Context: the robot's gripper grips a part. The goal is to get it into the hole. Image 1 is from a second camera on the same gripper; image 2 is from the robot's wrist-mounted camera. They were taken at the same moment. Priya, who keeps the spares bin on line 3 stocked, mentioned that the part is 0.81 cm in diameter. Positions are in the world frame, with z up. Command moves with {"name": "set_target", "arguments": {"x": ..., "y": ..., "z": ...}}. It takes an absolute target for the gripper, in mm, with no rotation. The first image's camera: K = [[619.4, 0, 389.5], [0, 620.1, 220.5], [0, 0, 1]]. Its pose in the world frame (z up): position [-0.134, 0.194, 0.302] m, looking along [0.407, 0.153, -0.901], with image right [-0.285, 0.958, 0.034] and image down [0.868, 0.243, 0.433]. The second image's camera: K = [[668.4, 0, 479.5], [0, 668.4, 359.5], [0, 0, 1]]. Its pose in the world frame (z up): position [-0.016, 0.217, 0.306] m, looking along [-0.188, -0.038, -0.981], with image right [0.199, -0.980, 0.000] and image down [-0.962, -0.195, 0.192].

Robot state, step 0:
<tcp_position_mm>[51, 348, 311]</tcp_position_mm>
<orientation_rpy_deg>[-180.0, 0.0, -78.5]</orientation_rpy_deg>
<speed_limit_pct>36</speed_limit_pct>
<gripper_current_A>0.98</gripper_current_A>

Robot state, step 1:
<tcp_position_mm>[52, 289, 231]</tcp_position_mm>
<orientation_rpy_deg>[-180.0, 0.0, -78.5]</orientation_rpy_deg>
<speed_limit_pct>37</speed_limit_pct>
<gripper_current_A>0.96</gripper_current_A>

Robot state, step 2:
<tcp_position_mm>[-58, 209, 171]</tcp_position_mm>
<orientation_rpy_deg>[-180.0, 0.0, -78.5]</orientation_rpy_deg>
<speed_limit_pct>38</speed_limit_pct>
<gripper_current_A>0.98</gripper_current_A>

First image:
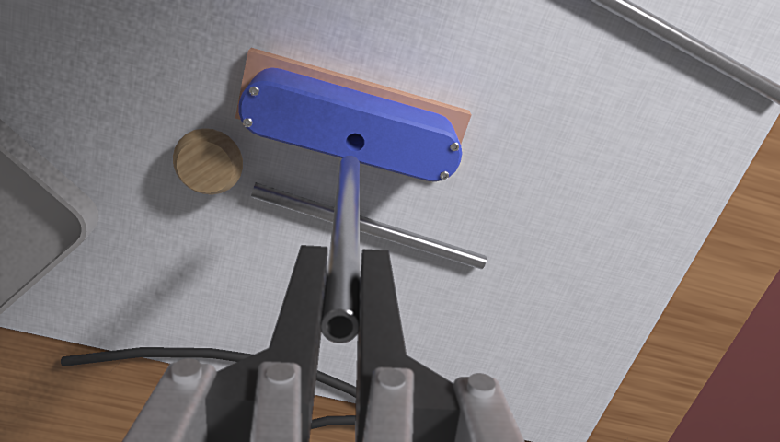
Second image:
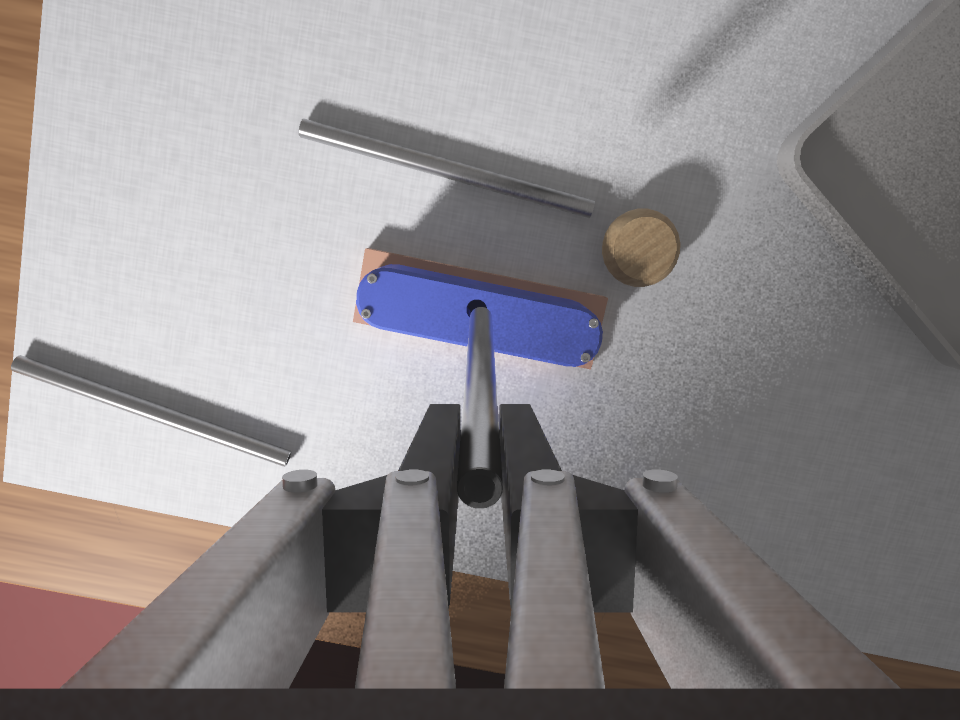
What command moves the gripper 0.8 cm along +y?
{"name": "set_target", "arguments": {"x": -58, "y": 217, "z": 171}}
